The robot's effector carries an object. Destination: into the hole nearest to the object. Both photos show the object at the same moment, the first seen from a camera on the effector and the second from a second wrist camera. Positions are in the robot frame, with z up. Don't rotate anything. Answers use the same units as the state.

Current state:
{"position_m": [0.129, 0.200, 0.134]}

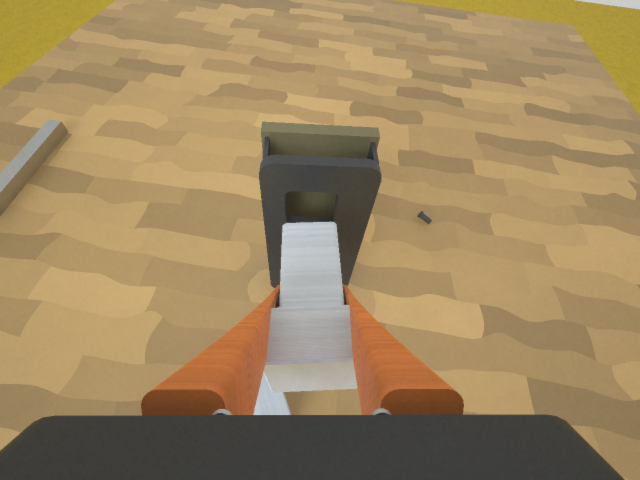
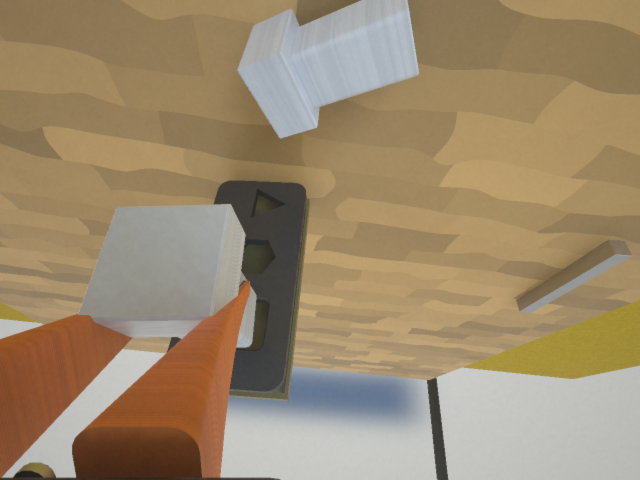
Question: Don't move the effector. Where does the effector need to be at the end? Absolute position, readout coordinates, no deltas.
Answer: [0.129, 0.200, 0.134]
